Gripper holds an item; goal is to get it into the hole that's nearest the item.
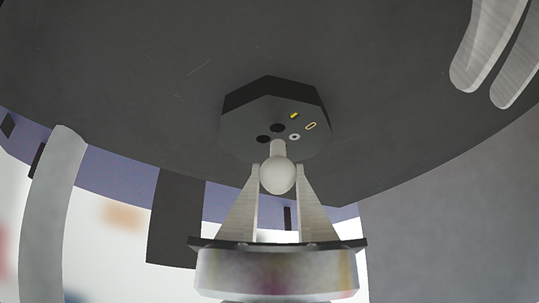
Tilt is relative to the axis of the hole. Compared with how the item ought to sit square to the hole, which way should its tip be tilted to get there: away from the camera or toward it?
Toward it
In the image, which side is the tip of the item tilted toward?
Right
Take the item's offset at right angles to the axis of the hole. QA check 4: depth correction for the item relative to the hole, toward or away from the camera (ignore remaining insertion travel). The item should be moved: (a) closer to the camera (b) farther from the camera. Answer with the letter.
a
